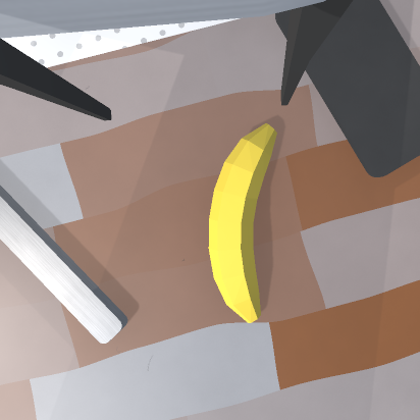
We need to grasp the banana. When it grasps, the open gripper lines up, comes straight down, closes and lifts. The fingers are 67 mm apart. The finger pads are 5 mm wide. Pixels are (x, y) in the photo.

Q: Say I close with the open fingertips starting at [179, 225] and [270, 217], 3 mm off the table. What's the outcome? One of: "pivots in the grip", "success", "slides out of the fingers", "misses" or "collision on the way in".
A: success
